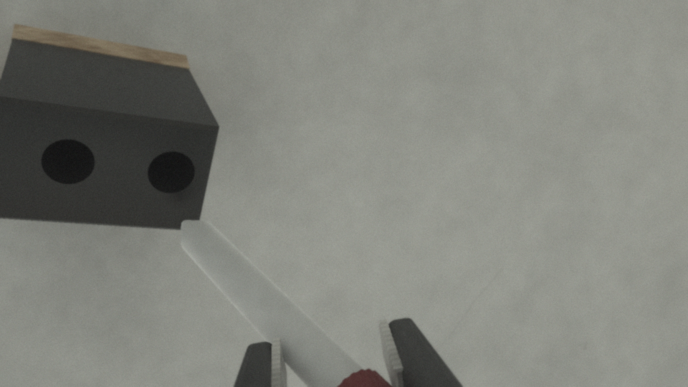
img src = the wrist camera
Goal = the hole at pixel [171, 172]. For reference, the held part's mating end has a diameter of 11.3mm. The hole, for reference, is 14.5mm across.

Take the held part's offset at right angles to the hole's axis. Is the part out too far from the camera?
Yes
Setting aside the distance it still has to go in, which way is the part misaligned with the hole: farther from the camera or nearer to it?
Farther
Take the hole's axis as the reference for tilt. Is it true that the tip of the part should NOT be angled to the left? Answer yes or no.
yes
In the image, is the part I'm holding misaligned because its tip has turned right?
No
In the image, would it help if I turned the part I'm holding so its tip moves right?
Yes
